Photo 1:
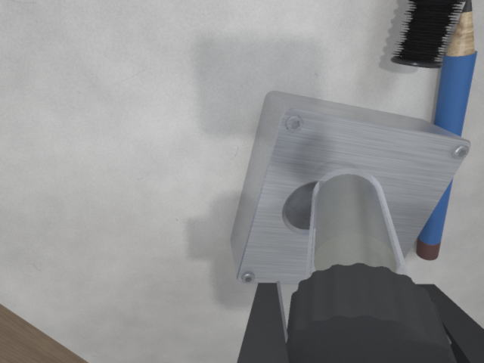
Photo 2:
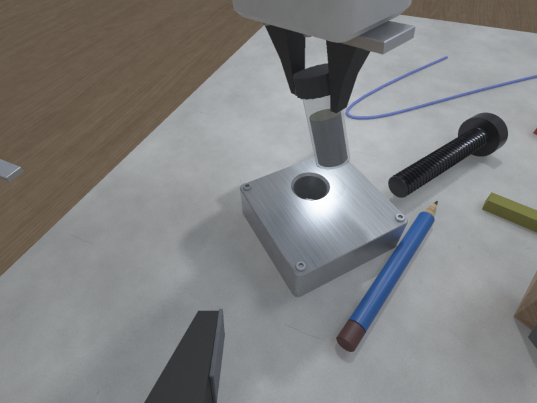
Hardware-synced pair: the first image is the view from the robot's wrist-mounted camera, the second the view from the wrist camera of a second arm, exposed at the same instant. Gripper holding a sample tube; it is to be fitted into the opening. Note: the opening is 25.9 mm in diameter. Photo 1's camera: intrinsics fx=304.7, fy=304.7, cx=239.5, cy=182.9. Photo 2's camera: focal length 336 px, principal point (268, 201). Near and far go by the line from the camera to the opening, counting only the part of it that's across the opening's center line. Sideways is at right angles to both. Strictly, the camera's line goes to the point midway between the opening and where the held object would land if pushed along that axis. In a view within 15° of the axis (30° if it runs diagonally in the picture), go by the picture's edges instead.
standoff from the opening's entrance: 17.7 mm
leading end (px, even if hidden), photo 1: (346, 197)
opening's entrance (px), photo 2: (310, 185)
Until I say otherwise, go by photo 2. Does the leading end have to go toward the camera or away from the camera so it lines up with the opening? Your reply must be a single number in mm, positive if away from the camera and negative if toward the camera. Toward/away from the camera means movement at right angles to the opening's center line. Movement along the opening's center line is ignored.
-10.7
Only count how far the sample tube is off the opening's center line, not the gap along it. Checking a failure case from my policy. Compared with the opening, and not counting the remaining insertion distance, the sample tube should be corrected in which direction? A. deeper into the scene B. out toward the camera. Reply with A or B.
B
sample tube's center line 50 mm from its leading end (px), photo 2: (321, 95)
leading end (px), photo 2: (333, 161)
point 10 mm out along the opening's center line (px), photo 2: (311, 176)
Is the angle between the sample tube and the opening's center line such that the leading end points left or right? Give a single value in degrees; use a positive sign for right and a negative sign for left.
17.0
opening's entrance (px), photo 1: (314, 209)
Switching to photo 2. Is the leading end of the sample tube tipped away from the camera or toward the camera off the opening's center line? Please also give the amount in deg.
toward, 14.0°
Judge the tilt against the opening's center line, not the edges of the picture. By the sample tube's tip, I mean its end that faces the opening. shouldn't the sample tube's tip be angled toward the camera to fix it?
no
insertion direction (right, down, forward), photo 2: [0.02, 0.65, 0.76]
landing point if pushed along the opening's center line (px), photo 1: (328, 175)
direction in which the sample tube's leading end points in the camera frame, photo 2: [0.25, 0.82, 0.51]
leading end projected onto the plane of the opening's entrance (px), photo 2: (330, 178)
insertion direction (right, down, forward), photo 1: [-0.14, -0.48, 0.86]
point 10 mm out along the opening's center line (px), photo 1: (322, 222)
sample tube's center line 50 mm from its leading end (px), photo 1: (357, 304)
